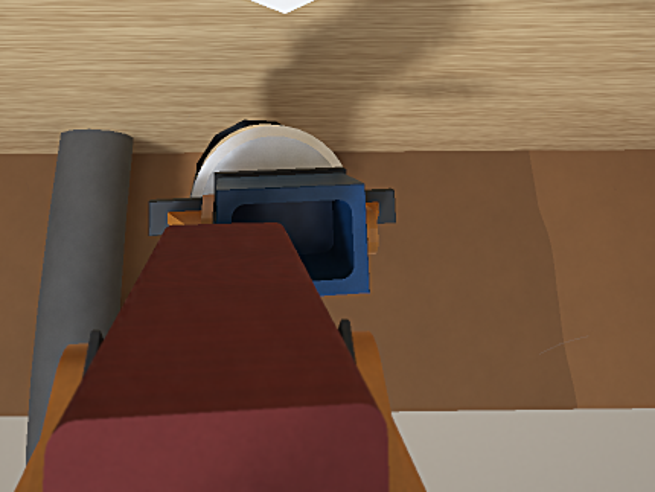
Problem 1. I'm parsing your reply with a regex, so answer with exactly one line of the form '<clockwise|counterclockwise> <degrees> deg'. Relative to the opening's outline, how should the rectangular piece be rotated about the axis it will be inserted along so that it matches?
counterclockwise 2 deg
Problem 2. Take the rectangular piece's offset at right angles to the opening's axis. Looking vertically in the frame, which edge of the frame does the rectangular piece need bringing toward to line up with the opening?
The top edge
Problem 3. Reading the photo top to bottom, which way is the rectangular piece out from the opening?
Toward the bottom
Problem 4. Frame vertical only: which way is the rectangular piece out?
Toward the bottom
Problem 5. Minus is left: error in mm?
-21.5 mm
